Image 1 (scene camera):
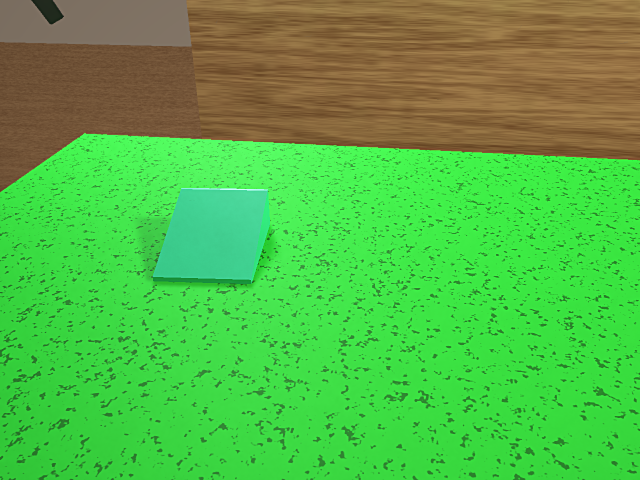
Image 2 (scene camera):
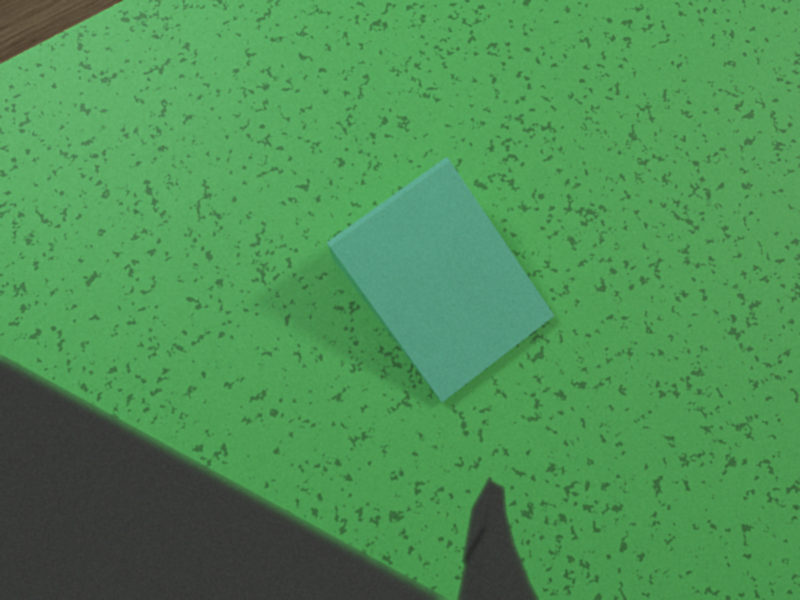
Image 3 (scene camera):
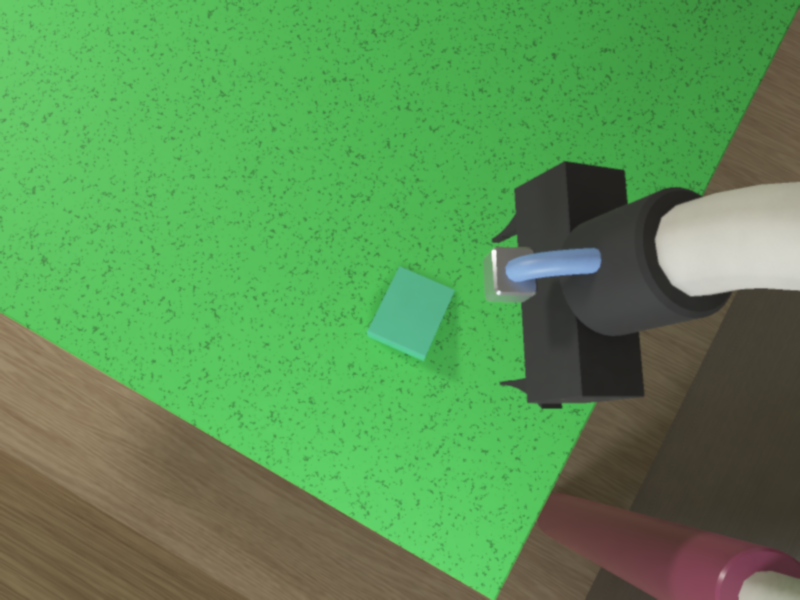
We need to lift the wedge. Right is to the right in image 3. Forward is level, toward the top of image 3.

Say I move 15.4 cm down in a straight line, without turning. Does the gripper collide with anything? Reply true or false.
true
